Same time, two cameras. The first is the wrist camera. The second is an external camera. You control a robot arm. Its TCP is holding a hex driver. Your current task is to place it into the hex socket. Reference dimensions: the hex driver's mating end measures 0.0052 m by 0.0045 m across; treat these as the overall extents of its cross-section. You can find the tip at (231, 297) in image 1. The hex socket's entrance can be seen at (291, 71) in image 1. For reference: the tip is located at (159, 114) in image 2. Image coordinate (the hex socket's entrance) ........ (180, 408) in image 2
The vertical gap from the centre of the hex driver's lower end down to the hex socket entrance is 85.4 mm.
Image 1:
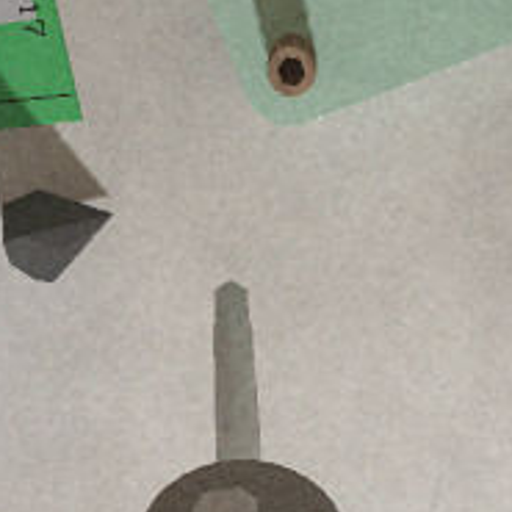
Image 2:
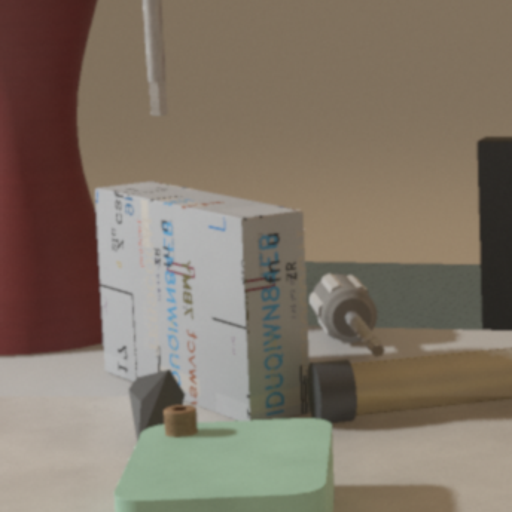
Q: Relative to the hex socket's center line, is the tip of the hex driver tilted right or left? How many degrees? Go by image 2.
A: right, 1°
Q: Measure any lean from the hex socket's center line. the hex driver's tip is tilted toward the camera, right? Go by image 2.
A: no
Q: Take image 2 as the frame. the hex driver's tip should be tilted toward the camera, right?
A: yes
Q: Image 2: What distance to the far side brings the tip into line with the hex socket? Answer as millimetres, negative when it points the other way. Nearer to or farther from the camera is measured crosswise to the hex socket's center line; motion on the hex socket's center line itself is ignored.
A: -6
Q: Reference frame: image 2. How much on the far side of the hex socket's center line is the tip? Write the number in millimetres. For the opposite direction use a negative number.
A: 6
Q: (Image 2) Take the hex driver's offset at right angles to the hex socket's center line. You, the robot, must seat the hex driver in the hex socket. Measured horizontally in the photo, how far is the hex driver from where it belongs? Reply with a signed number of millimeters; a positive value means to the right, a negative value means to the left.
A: -2 mm
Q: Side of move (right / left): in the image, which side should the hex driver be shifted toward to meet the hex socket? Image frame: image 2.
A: Right
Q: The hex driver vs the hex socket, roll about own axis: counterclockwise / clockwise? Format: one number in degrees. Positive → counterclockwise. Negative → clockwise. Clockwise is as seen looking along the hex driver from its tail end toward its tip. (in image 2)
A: -20
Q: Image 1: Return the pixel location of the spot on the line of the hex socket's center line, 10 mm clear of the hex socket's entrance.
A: (289, 88)
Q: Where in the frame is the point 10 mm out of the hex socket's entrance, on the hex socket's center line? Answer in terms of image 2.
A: (178, 375)
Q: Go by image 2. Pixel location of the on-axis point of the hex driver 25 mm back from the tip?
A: (153, 28)
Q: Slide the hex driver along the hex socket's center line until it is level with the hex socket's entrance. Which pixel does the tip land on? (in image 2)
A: (174, 403)
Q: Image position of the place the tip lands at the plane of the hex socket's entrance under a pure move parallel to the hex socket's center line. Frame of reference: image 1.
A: (265, 96)
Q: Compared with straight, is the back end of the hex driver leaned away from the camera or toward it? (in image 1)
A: Toward the camera
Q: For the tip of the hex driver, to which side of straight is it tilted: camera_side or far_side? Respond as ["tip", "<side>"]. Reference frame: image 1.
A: ["tip", "far_side"]
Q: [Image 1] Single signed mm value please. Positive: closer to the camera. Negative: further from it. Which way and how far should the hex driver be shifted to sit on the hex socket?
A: 5
